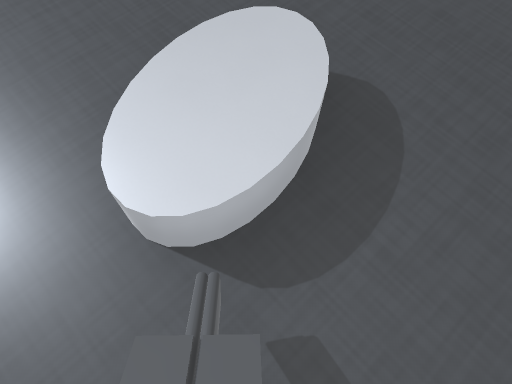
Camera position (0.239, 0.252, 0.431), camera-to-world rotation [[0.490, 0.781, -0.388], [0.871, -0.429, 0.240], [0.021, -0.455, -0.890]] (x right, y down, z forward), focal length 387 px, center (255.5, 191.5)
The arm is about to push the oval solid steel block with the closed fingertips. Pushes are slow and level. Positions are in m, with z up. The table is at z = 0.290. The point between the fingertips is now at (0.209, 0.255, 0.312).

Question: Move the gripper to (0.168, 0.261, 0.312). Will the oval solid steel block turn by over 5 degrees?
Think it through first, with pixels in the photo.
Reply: The push goes from (209, 288) to (171, 176).
In the photo, it goes mostly up.
The center of mass is at (225, 119). Projected to the push's height, it's at (224, 107).
The push's line passes left of the center of mass.
Pushing up, left of the center of mass, turns it clockwise.
Answer: Yes.

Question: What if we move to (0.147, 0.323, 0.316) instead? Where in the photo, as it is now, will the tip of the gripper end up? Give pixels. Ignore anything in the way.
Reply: (293, 66)

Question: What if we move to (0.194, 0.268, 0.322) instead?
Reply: (223, 215)

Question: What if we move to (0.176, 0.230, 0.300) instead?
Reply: (104, 247)

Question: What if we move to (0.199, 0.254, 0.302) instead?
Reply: (194, 269)
